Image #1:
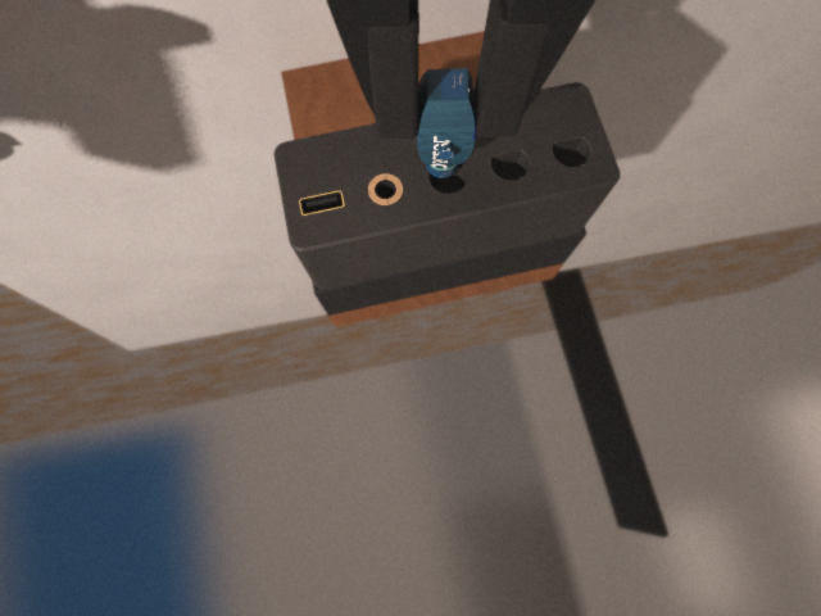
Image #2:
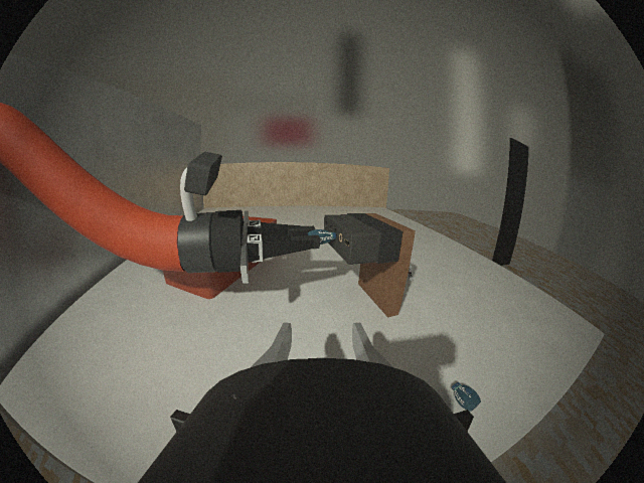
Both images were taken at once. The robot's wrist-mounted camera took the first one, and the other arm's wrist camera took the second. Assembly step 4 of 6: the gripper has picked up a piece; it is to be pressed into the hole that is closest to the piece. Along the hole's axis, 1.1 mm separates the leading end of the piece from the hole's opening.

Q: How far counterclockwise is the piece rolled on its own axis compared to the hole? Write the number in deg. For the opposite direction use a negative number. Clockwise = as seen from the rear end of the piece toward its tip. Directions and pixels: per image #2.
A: -12
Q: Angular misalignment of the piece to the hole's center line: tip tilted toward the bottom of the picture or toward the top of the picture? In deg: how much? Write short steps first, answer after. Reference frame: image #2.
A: Tip at (334, 236)
20 mm back along its center line: (320, 236)
If it were straight, that would be at (320, 236)
The difference has a component of 0.1 px toward the bottom of the picture
At about 0.78 px/mm, that's 0.1 / 0.78 = 0.1 mm
Its rear end leans asin(0.1 / 20) = 0° that way
Answer: 0°
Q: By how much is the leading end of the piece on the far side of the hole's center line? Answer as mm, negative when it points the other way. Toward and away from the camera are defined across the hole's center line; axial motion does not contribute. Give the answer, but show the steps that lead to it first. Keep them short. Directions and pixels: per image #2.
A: Image #2: tip at (334, 236), hole at (335, 233)
Image #1: tip at (442, 164), hole at (448, 176)
Let g be the gap along the axis, d the offset away from image #2's camera, and s the offset downward in image #2
s ≈ 4.0 mm
In image #2 it looks 1.1 mm out along the axis: 0.94 g + 0.34 d = 1.1
In image #1 it looks -2.3 mm across the axis (right is positive): 0.79 d - 0.61 s = -2.3
Solving: g = 1.1 mm, d = 0.2 mm
Answer: +0.2
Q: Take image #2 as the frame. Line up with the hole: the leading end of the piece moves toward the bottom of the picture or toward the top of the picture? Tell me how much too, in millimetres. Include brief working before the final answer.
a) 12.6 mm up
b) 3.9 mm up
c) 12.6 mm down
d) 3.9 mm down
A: Tip at (334, 236), hole at (335, 233)
Gap along the axis ≈ 1.1 mm
Pushed straight in, it lands at (335, 236)
Its miss has a component of 3.0 px toward the bottom of the picture
Scale that way ≈ 0.76 px/mm
Offset = 3.0 / 0.76 = 3.9 mm
Answer: b
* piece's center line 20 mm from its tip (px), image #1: (445, 123)
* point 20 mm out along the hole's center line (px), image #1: (452, 137)
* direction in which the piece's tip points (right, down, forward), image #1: [0.02, 0.26, 0.97]
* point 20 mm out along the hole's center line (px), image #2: (320, 233)
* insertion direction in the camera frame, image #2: [0.96, -0.05, 0.28]
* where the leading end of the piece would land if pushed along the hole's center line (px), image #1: (442, 166)
